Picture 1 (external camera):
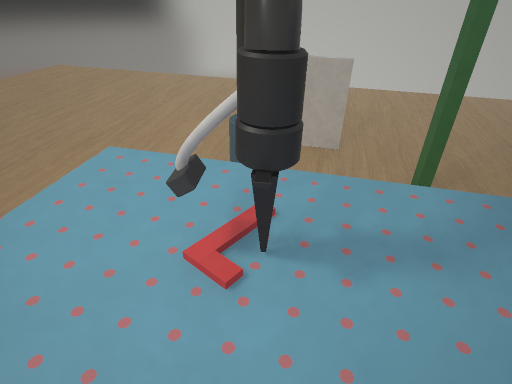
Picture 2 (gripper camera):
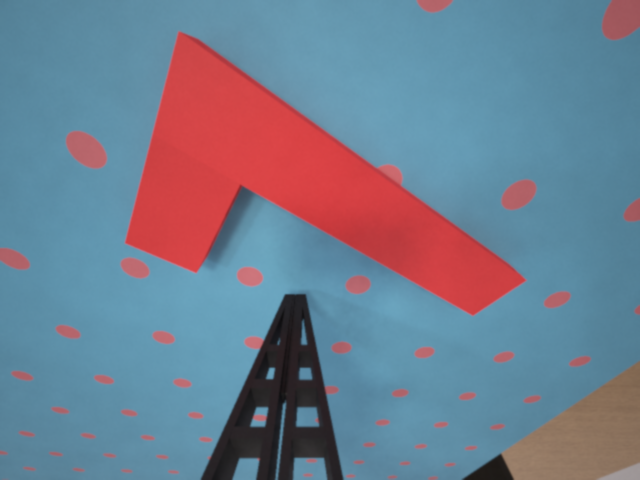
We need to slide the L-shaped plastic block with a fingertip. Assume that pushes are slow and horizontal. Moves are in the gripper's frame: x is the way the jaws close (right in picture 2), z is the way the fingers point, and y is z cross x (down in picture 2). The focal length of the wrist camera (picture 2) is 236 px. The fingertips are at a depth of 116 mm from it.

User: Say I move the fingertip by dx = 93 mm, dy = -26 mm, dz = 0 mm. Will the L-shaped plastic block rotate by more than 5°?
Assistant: Yes.
